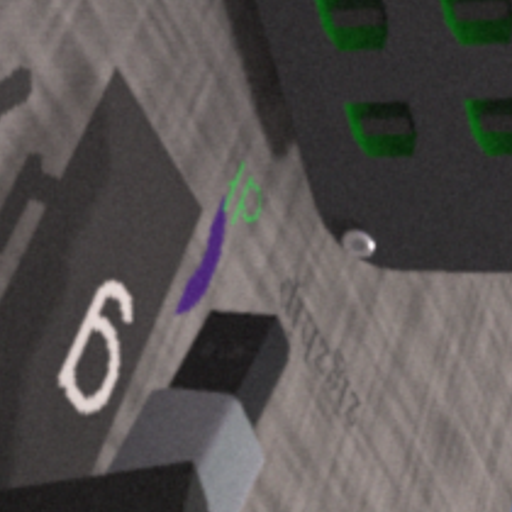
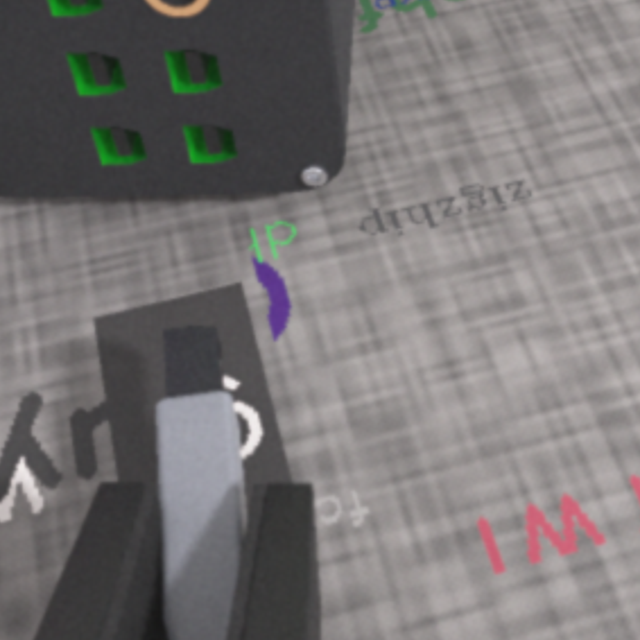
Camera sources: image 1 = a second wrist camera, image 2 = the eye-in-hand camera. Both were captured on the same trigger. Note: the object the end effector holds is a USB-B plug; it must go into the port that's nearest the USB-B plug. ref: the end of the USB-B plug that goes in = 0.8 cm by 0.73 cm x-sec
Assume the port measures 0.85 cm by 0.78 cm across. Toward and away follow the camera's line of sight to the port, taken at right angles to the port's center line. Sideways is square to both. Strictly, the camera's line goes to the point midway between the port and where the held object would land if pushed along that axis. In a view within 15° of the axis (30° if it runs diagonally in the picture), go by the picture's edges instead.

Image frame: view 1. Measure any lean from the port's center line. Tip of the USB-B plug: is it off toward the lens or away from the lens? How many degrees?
Toward the lens, 9°
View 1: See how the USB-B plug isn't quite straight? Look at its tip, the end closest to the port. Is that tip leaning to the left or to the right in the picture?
Left
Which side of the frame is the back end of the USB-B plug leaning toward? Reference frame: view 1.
Right
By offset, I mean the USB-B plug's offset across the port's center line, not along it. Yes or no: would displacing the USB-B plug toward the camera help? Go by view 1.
Yes
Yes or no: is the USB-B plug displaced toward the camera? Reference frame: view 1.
No
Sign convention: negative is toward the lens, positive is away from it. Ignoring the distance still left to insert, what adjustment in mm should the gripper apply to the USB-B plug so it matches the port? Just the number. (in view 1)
-1.7
